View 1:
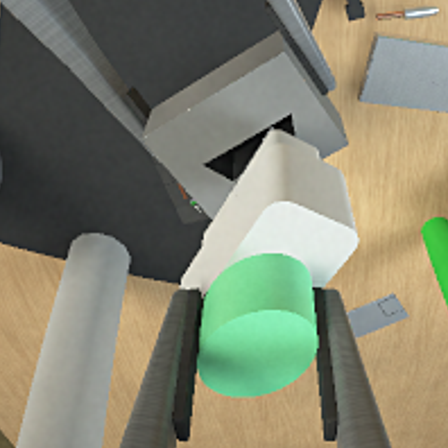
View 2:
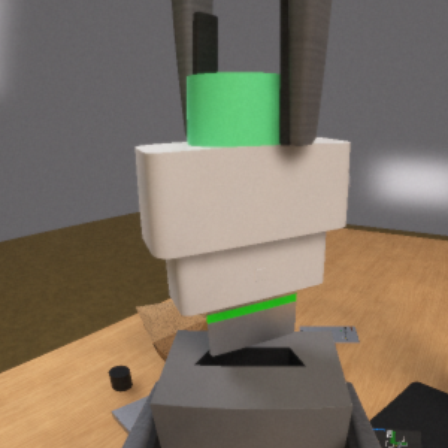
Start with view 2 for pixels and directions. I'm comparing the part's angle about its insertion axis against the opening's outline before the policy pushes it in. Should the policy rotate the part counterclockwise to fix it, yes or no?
No.
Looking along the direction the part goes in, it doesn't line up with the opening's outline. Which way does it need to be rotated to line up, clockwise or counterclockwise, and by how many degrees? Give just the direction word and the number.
clockwise 27.5
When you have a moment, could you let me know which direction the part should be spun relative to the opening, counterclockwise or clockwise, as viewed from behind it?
Clockwise
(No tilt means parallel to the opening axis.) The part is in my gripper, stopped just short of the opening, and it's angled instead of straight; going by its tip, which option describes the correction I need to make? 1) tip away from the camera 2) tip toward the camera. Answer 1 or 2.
2
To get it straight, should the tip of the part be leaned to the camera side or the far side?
Lean it 1.5° to the camera side.
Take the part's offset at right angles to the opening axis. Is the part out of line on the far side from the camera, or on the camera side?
On the far side from the camera, 2.2 mm.
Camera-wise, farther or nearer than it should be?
Farther
